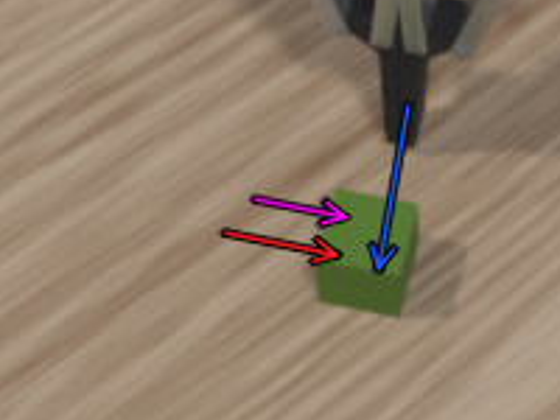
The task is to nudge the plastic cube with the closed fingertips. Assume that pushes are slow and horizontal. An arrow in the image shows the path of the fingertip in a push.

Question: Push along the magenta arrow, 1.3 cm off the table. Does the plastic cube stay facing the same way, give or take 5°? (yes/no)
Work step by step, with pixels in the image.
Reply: The push goes from (254, 199) to (345, 216).
In the image, it goes mostly right.
The center of mass is at (368, 253).
The push's line passes above the center of mass.
Pushing right, above the center of mass, turns it clockwise.
Answer: no
